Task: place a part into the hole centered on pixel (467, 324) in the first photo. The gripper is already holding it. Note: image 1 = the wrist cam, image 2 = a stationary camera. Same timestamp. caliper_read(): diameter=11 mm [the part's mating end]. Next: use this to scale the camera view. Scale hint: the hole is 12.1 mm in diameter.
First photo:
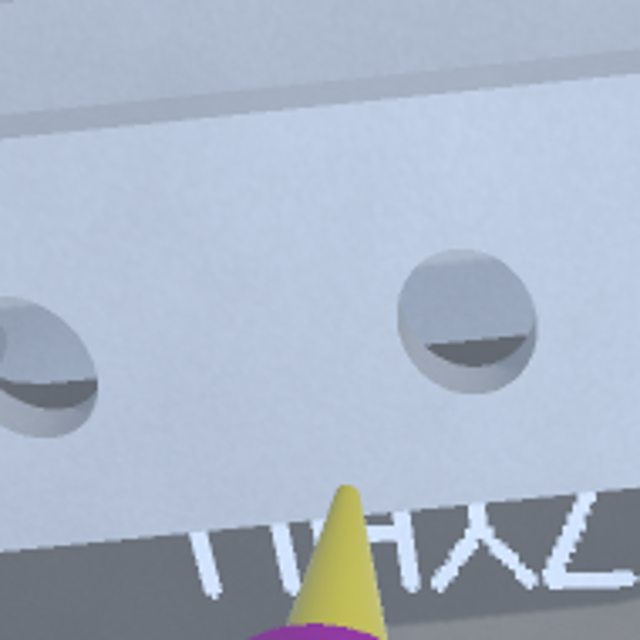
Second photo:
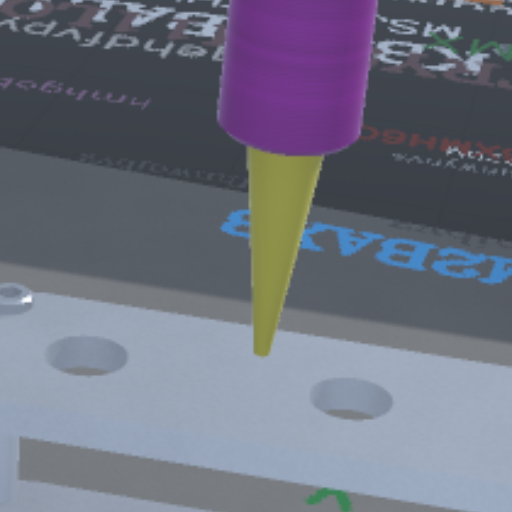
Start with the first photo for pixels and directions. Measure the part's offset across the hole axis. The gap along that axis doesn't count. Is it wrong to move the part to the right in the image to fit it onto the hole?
No
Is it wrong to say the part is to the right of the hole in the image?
Yes
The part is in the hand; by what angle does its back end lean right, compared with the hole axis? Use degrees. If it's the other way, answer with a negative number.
+1
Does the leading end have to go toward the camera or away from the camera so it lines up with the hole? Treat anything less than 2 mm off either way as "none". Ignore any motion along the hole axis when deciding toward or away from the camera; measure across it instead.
Toward
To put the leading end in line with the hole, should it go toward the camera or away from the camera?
Toward
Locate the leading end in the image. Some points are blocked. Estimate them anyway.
(347, 496)
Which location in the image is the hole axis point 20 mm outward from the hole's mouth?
(463, 441)
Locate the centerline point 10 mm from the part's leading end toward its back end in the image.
(343, 559)
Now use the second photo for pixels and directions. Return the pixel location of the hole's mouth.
(351, 398)
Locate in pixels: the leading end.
(261, 352)
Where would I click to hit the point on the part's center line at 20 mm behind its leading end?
(277, 221)
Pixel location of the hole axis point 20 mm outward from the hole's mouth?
(365, 272)
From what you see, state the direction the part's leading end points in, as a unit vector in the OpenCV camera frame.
[-0.12, 0.92, 0.36]
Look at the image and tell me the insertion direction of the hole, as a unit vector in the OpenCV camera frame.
[-0.10, 0.93, 0.36]
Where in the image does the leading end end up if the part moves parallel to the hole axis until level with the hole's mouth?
(255, 415)
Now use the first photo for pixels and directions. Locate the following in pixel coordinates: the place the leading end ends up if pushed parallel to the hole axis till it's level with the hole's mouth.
(354, 439)
